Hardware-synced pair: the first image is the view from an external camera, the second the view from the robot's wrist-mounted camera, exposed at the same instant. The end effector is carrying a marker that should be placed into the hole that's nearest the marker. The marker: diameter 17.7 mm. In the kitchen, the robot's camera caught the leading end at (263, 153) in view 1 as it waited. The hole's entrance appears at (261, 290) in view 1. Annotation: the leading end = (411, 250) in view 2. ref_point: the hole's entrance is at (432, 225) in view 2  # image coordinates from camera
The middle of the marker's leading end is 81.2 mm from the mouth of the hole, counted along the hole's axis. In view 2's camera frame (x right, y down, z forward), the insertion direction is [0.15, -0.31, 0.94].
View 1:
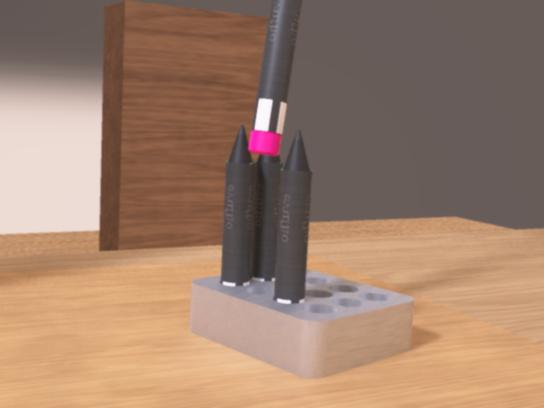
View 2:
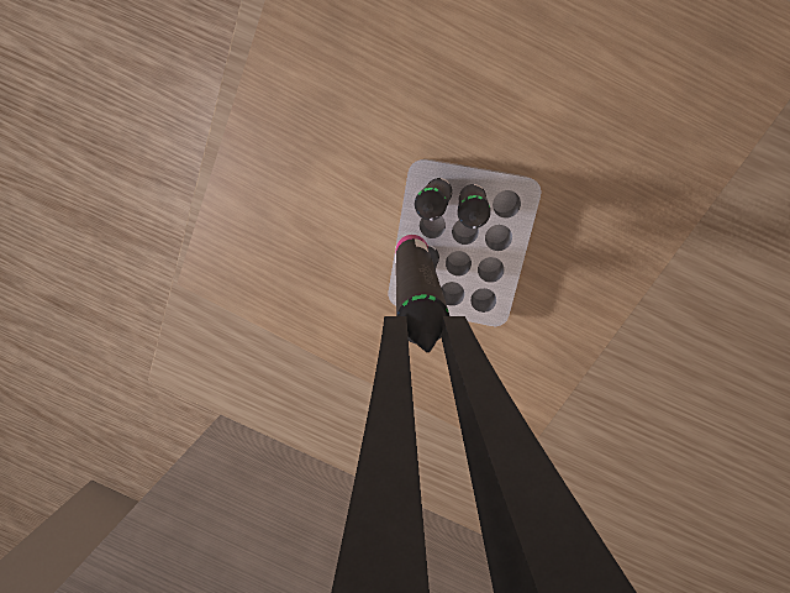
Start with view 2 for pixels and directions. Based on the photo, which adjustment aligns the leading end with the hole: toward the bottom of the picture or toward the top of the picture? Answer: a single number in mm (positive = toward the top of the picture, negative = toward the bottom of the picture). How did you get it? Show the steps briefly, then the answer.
Leading end at (411, 250), hole at (432, 225)
Gap along the axis ≈ 81.2 mm
Pushed straight in, it lands at (425, 226)
Its miss has a component of 0.9 px toward the bottom of the picture
Scale that way ≈ 1.4 px/mm
Offset = 0.9 / 1.4 = 0.6 mm
Answer: +0.6

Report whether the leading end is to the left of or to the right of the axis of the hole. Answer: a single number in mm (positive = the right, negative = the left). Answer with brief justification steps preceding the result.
Leading end at (411, 250), hole at (432, 225)
Gap along the axis ≈ 81.2 mm
Pushed straight in, it lands at (425, 226)
Its miss has a component of 7.3 px to the left
Scale that way ≈ 1.4 px/mm
Offset = 7.3 / 1.4 = 5.2 mm
Answer: -5.2

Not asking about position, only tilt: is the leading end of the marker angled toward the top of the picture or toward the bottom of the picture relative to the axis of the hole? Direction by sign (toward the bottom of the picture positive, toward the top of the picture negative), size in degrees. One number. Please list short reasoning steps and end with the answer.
Leading end at (411, 250)
50 mm back along its center line: (416, 275)
If it were straight, that would be at (398, 274)
The difference has a component of 1.2 px toward the bottom of the picture
At about 2.2 px/mm, that's 1.2 / 2.2 = 0.5 mm
Its rear end leans asin(0.5 / 50) = 1° that way, so its leading end points toward the top of the picture
Answer: -1

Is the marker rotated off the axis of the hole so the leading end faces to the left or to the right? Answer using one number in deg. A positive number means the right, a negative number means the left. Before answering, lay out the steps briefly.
Leading end at (411, 250)
50 mm back along its center line: (416, 275)
If it were straight, that would be at (398, 274)
The difference has a component of 17.2 px to the right
At about 2.26 px/mm, that's 17.2 / 2.26 = 7.6 mm
Its rear end leans asin(7.6 / 50) = 9° that way, so its leading end points to the left
Answer: -9
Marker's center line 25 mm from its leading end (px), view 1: (270, 110)
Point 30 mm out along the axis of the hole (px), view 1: (263, 240)
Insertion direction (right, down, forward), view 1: [-0.05, 0.99, 0.13]
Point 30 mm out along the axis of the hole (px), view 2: (429, 232)
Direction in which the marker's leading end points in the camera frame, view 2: [0.00, -0.32, 0.95]
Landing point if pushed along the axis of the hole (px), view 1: (256, 292)

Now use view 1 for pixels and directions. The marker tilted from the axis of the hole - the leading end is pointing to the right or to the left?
Left

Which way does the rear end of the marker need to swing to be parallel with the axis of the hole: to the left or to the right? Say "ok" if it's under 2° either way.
Left
